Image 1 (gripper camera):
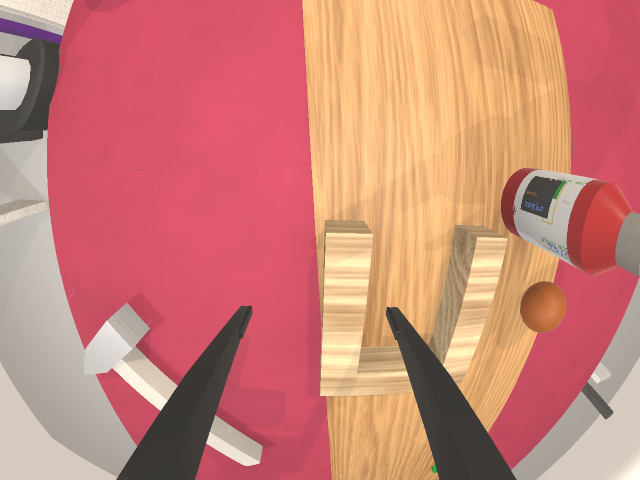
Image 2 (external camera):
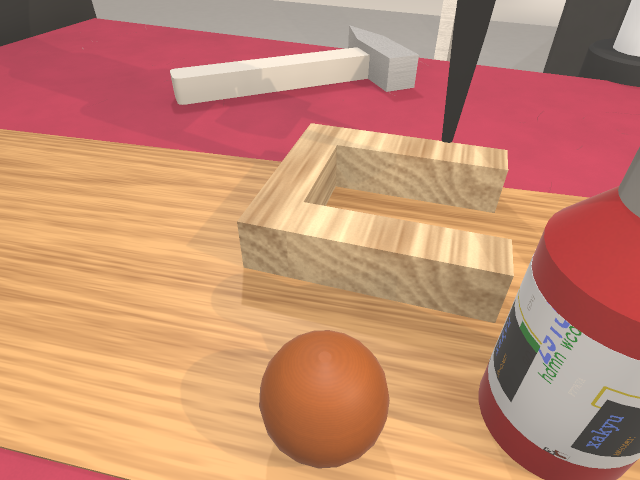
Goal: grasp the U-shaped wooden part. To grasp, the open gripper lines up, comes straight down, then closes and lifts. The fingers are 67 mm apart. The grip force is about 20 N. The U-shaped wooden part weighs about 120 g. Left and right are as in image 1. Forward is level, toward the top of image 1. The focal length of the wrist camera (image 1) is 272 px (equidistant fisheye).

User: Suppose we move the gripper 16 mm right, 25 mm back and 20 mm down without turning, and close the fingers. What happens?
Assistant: It's held firmly, and lifts cleanly.

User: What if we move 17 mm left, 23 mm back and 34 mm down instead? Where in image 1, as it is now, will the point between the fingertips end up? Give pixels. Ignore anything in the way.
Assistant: (293, 312)

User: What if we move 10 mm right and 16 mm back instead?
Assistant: (337, 336)

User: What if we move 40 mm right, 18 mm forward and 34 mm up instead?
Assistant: (428, 315)

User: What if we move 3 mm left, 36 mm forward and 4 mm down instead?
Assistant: (312, 239)
